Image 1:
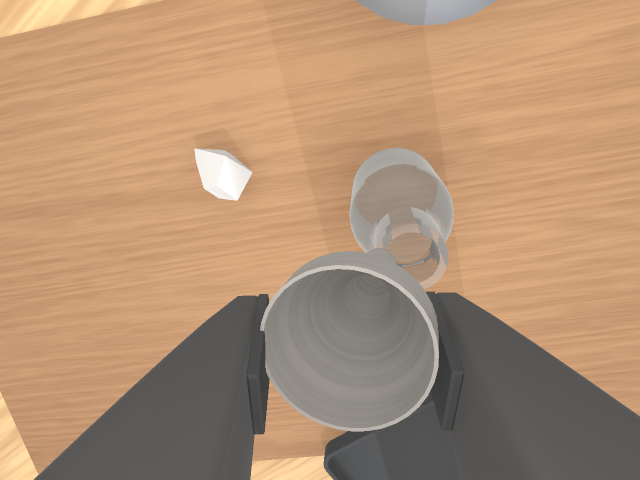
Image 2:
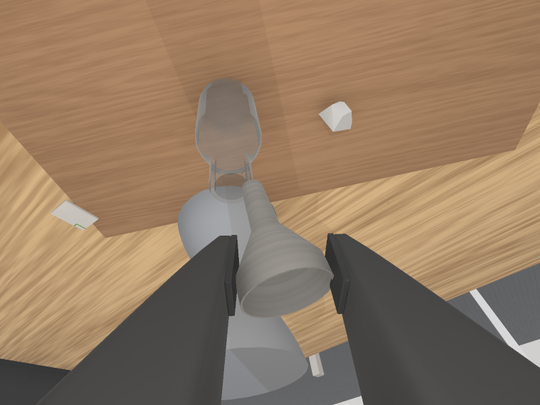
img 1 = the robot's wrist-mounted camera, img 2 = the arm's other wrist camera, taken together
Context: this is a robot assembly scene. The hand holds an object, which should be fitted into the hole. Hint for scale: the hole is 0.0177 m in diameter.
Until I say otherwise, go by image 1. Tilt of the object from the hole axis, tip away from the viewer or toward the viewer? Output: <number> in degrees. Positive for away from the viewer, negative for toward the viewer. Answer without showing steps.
+5.4
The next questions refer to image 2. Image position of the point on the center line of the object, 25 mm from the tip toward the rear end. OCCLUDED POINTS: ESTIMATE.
(264, 224)
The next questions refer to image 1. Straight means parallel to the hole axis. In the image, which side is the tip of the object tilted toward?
Right
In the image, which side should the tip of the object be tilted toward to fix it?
Left
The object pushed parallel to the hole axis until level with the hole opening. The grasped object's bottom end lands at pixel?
(379, 260)
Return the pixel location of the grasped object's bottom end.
(379, 264)
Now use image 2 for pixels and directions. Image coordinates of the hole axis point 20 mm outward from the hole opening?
(232, 213)
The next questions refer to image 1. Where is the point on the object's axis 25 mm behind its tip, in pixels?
(368, 291)
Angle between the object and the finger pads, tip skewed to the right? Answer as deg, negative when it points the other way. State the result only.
+14.1
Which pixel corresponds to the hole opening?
(411, 258)
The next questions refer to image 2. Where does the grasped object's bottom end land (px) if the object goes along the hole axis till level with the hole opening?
(251, 184)
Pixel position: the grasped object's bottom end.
(251, 187)
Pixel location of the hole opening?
(231, 187)
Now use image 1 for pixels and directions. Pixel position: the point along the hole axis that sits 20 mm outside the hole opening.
(417, 283)
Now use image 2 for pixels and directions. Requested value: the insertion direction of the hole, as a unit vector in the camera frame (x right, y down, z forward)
[-0.12, -0.68, 0.73]
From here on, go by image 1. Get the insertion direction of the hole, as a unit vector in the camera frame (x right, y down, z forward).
[0.09, -0.33, 0.94]
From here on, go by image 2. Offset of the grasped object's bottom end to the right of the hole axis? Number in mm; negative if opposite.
+10.3
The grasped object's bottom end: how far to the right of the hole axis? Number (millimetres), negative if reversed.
+10.3
